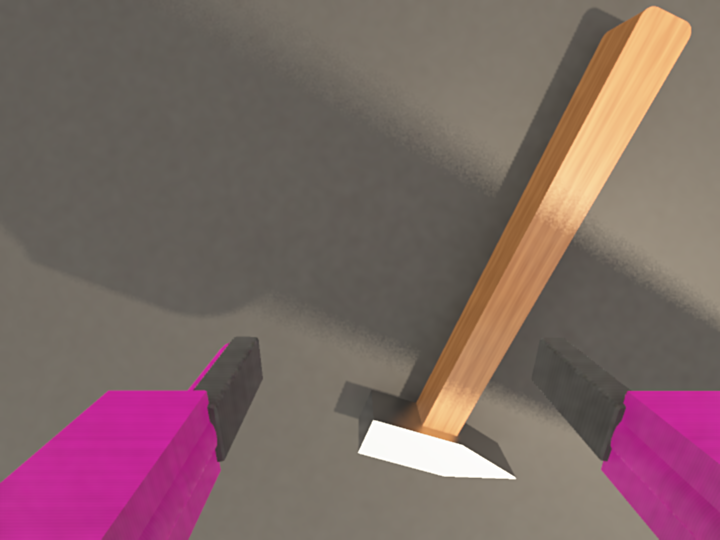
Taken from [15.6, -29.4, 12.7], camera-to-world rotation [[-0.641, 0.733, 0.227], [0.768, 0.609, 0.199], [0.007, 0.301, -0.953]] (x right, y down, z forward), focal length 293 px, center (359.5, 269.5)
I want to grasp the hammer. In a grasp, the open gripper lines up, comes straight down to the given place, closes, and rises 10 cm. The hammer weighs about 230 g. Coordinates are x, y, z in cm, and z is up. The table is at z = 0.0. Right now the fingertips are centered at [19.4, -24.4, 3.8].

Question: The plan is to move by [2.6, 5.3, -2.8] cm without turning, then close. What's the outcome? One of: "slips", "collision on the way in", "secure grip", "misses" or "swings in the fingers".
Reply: secure grip
